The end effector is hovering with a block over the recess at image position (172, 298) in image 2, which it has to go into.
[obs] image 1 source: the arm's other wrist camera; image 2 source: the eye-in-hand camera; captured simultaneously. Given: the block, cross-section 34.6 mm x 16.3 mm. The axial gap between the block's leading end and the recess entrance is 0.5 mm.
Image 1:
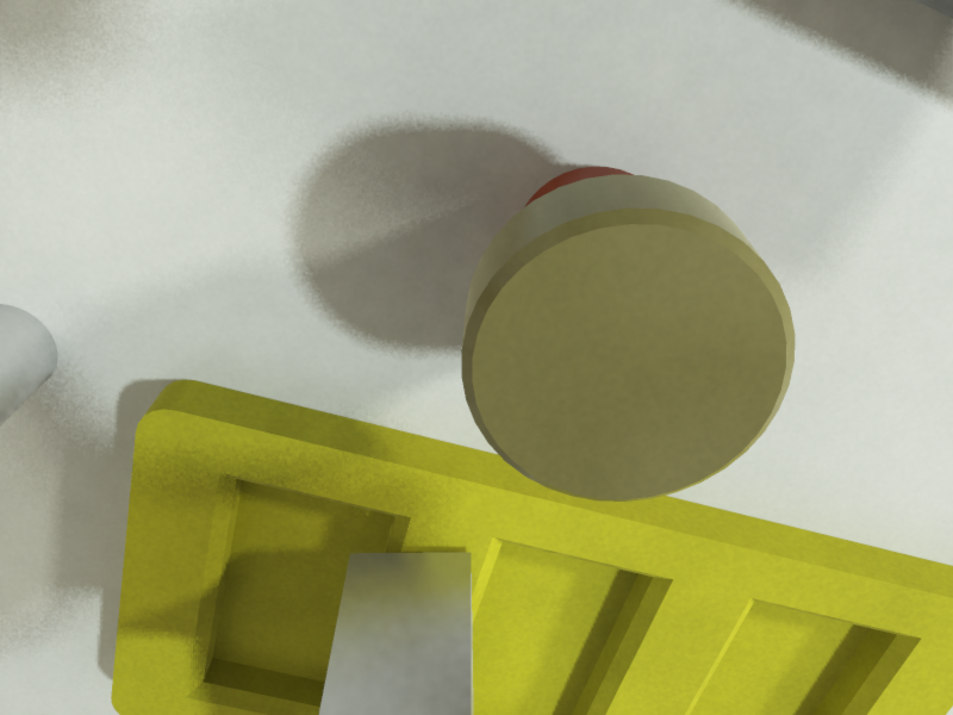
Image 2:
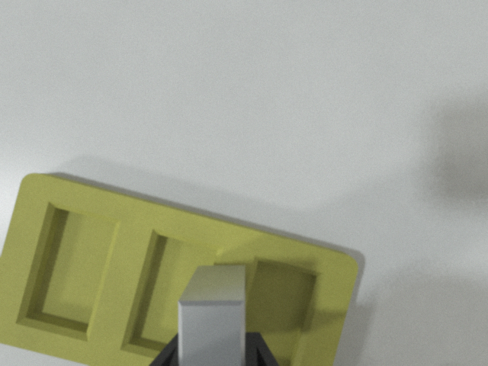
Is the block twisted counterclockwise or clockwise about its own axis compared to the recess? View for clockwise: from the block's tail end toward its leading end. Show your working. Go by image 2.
Across its leading end, its midline runs from (201, 313) to (242, 313)
Matched to the recess, that would run from (202, 308) to (242, 319)
So it's rolled about 16° counterclockwise
Answer: Counterclockwise

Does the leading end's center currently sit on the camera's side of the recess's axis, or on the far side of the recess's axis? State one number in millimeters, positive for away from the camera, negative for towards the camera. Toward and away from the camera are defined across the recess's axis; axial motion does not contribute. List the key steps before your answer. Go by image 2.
Image 2: leading end at (222, 313), recess at (172, 298)
Image 1: leading end at (416, 641), recess at (536, 669)
Let g be the gap along the axis, d the offset away from image 2's camera, and s the offset to the right in image 2
s ≈ 18.4 mm
In image 2 it looks -3.1 mm out along the axis: 0.35 g + 0.92 d - 0.19 s = -3.1
In image 1 it looks -4.0 mm out along the axis: 0.74 g - 0.63 d - 0.23 s = -4.0
Solving: g = 0.5 mm, d = 0.2 mm
Answer: +0.2

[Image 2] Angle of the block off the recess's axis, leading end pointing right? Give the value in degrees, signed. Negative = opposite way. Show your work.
Leading end at (222, 313)
30 mm back along its center line: (214, 356)
If it were straight, that would be at (218, 356)
The difference has a component of 3.8 px left
At about 3.76 px/mm, that's 3.8 / 3.76 = 1.0 mm
Its tail end leans asin(1.0 / 30) = 2° that way, so its leading end points right
Answer: +2

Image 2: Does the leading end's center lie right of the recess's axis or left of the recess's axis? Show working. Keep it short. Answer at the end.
Leading end at (222, 313), recess at (172, 298)
Gap along the axis ≈ 0.5 mm
Pushed straight in, it lands at (222, 313)
Its miss has a component of 52.5 px right
Scale that way ≈ 2.85 px/mm
Offset = 52.5 / 2.85 = 18.4 mm
Answer: Right
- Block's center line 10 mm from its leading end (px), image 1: (412, 697)
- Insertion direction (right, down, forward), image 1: [0.04, -0.46, 0.89]
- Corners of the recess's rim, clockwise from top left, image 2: (156, 235), (217, 250), (187, 361), (126, 346)
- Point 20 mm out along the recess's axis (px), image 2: (160, 320)
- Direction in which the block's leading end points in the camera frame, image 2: [0.01, -0.01, 1.00]
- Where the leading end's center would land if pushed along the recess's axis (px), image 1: (416, 639)

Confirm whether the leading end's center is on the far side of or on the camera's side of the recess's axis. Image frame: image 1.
Camera's side

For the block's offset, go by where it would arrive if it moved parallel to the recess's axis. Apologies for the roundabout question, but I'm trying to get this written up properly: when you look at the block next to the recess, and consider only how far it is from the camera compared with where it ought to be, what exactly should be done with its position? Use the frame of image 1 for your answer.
Move it farther from the camera
